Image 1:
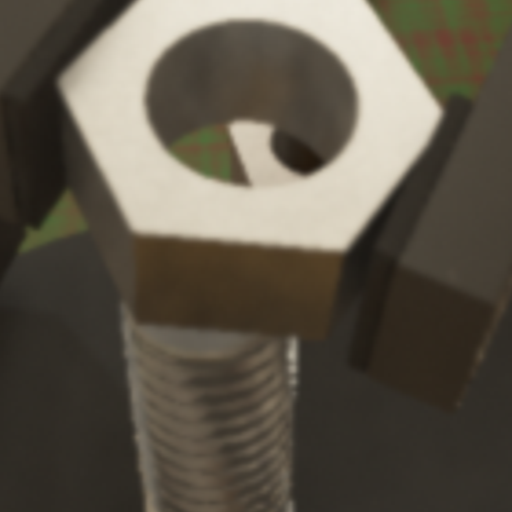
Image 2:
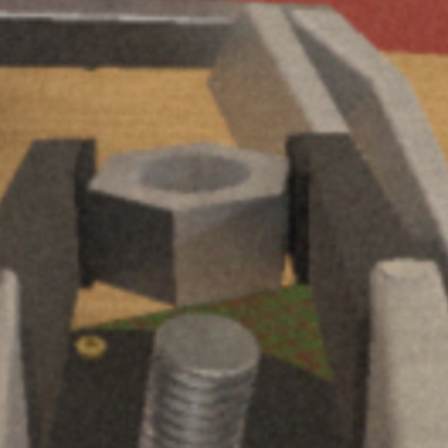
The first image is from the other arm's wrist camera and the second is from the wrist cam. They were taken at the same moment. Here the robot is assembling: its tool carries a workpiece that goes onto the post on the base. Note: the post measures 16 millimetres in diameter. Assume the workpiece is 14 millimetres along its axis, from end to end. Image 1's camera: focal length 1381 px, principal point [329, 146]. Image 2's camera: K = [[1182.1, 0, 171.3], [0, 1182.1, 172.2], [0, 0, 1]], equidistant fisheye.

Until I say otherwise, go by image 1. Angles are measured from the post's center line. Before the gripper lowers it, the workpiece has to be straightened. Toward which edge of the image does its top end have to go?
Left

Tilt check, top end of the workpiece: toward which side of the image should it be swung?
Left

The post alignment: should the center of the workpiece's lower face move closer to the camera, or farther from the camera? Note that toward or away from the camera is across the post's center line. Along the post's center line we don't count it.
Farther

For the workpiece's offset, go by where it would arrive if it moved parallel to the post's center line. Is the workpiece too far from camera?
No

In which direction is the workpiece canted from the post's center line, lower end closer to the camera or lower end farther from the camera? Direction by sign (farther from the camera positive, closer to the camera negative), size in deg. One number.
11.9

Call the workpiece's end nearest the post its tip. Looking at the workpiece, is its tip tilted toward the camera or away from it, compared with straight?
away
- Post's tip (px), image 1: [207, 290]
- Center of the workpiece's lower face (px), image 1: [243, 200]
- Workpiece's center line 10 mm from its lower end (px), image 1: [250, 127]
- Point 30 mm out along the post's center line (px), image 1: [191, 23]
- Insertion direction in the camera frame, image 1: [-0.02, 0.75, 0.66]
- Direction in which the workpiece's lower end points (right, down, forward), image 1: [-0.10, 0.60, 0.80]
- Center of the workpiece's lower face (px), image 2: [193, 265]
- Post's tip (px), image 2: [208, 341]
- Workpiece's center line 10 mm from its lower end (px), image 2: [192, 197]
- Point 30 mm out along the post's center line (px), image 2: [240, 158]
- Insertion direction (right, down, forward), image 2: [-0.13, 0.88, 0.45]
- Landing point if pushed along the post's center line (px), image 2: [181, 338]
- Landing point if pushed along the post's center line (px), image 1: [246, 302]

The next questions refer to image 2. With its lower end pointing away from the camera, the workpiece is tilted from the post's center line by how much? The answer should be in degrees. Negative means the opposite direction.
-7.9

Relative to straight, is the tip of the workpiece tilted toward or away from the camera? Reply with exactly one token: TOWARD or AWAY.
TOWARD
